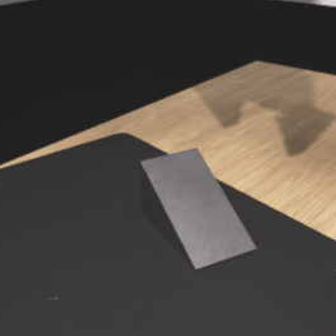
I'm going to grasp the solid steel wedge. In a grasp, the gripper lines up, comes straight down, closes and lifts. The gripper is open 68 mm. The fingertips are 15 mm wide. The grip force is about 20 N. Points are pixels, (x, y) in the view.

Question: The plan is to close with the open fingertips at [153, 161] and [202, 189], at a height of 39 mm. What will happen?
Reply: It slips out of the fingers as they lift.
